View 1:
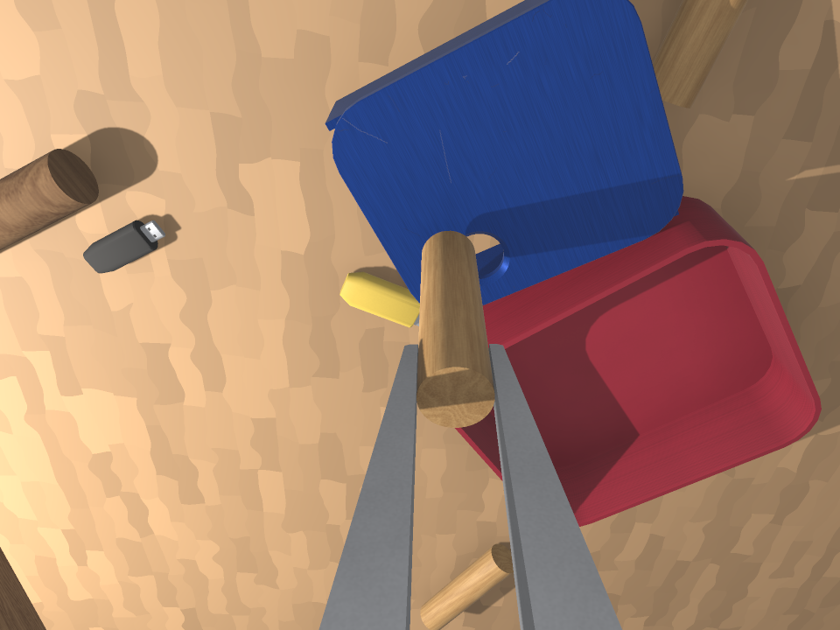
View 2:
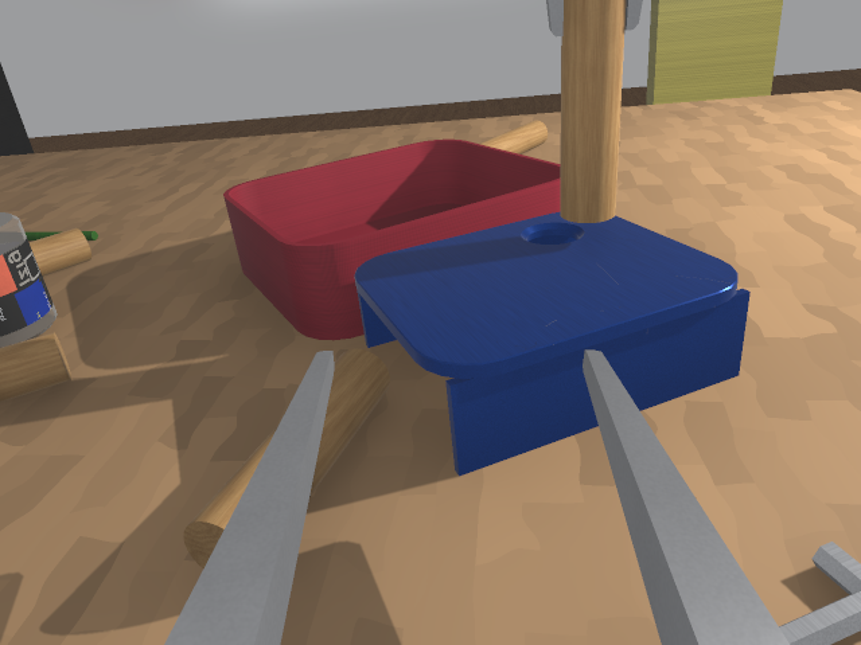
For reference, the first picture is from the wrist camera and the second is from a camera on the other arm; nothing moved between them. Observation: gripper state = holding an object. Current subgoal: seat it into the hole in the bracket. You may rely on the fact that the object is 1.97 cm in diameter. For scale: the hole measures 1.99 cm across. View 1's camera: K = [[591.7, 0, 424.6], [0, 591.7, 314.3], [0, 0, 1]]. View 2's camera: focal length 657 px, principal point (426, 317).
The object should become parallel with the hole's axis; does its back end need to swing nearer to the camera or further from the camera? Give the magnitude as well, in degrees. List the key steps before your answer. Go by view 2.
If it were straight, the object would be seen about 71° from end-on
It's seen about 70° from end-on
Its back end leans 71 - 70 = 1° nearer to the camera, so its tip points further from the camera
=> Further, 1°

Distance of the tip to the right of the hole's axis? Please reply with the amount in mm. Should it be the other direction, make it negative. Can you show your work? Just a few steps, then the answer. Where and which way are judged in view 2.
Tip at (587, 213), hole at (552, 233)
Gap along the axis ≈ 9.2 mm
Pushed straight in, it lands at (587, 237)
Its miss has a component of 34.9 px to the right
Scale that way ≈ 2.72 px/mm
Offset = 34.9 / 2.72 = 12.8 mm
=> 12.8

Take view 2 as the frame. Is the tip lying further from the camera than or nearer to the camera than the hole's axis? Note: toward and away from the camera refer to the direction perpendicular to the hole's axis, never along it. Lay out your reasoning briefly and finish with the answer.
View 2: tip at (587, 213), hole at (552, 233)
View 1: tip at (448, 255), hole at (478, 259)
Let g be the gap along the axis, d the offset away from view 2's camera, and s the offset to the right in view 2
s ≈ 12.8 mm
In view 2 it looks 6.7 mm out along the axis: 0.94 g + 0.35 d - 0.01 s = 6.7
In view 1 it looks -3.3 mm out along the axis: 0.48 g + 0.84 d - 0.27 s = -3.3
Solving: g = 9.1 mm, d = -5.0 mm
=> Nearer
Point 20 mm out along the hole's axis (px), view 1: (483, 286)
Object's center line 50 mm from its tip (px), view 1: (452, 330)
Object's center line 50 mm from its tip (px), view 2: (591, 69)
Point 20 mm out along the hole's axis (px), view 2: (551, 181)
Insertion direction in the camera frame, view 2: [0.10, 0.89, 0.45]
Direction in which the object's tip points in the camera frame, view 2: [0.09, 0.87, 0.48]
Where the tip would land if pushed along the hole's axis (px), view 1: (447, 244)
